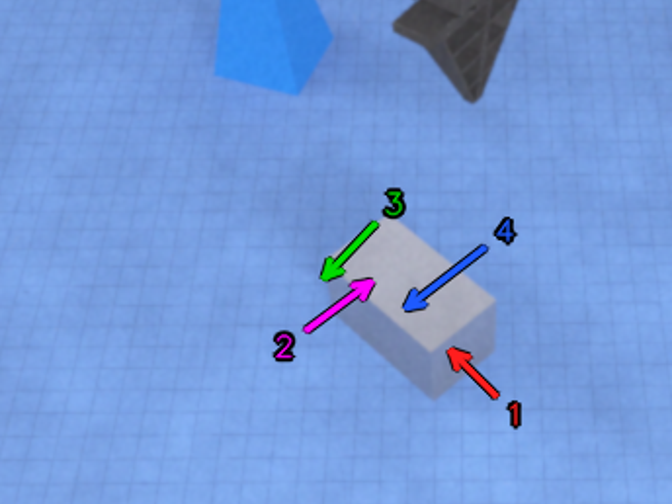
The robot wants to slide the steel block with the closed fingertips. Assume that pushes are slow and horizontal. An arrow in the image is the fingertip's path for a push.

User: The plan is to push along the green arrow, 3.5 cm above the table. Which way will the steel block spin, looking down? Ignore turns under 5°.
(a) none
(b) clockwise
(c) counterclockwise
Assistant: c
